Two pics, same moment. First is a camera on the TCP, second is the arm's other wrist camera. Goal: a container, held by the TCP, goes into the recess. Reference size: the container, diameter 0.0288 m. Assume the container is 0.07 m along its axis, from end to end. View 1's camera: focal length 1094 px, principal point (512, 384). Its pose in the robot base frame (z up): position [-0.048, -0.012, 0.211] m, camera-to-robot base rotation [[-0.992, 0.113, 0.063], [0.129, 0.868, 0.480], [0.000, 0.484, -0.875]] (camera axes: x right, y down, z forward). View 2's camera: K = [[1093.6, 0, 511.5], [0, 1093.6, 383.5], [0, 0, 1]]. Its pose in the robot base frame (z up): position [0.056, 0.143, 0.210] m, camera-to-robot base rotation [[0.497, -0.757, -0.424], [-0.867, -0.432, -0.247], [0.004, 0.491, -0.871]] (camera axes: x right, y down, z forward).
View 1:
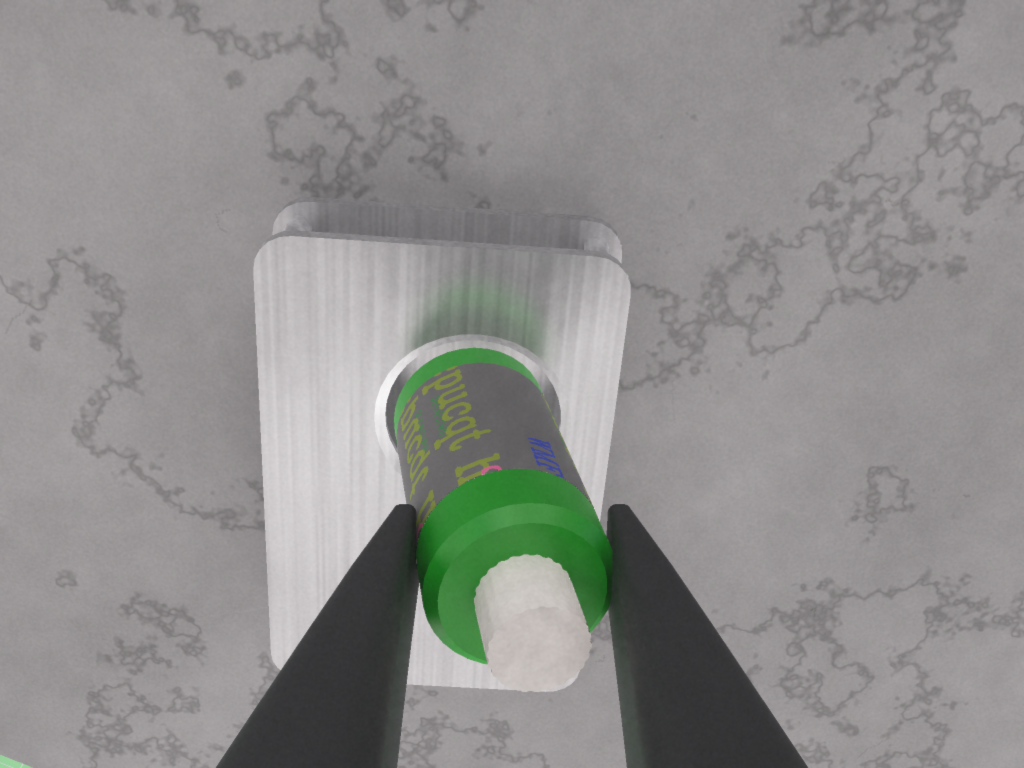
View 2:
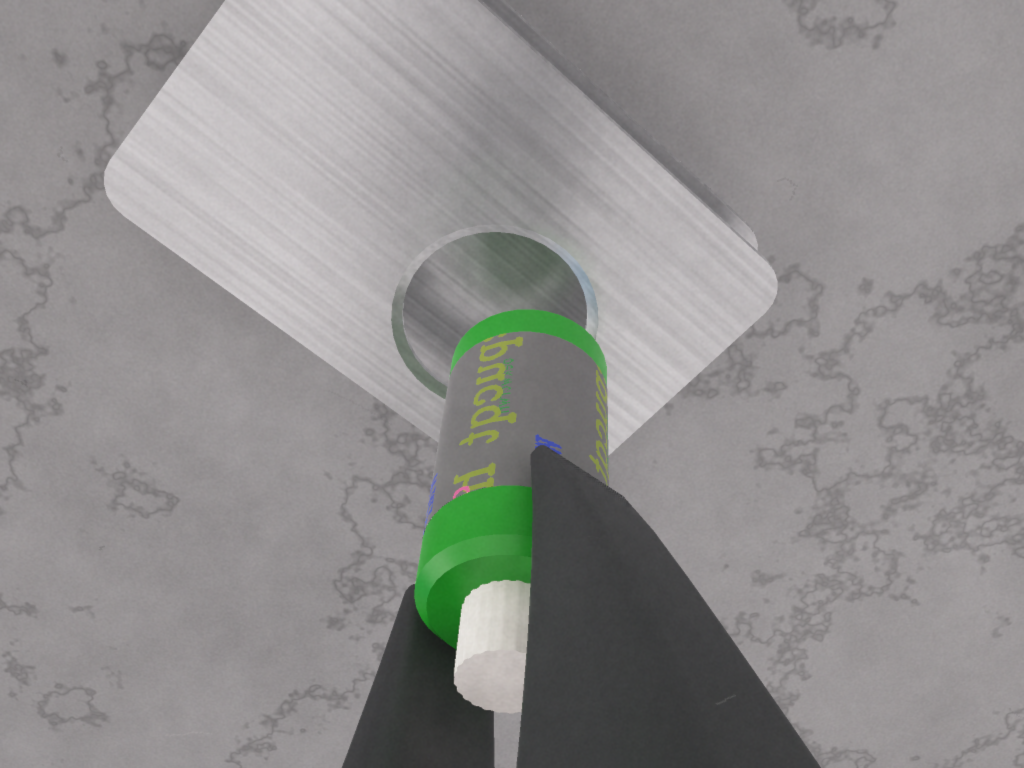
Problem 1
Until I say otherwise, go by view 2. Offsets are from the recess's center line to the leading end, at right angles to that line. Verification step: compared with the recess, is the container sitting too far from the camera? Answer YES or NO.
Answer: YES
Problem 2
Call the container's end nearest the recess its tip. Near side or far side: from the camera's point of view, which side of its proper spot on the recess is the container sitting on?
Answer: Far side
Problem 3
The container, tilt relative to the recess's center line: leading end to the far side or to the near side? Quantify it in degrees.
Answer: 10 degrees to the near side
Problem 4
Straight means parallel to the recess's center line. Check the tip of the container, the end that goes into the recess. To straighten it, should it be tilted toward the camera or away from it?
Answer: Away from it
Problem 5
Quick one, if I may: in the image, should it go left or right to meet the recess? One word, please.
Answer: left
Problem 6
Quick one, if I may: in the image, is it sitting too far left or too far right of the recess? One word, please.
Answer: right
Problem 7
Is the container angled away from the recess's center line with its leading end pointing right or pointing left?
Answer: Right
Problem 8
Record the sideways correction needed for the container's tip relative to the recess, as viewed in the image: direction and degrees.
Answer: Left, 4°
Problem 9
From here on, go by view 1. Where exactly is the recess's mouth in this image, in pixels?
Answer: (472, 422)
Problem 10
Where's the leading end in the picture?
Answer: (468, 412)
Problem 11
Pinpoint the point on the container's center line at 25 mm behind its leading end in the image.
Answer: (488, 479)
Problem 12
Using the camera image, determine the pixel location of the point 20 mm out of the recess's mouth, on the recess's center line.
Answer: (469, 477)
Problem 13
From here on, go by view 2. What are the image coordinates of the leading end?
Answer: (529, 366)
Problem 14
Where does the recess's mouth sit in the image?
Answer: (494, 322)
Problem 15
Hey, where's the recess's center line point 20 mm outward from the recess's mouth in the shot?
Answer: (493, 372)
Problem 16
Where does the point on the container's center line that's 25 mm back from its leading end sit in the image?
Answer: (522, 457)
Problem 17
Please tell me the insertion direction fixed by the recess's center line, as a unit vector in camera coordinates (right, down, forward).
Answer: [0.00, -0.49, 0.87]
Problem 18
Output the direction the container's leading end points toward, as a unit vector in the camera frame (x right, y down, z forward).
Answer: [0.06, -0.63, 0.78]
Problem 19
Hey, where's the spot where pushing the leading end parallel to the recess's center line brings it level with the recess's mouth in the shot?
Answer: (528, 343)
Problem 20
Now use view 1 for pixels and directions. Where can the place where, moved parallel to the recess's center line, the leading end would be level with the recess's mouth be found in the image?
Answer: (470, 388)
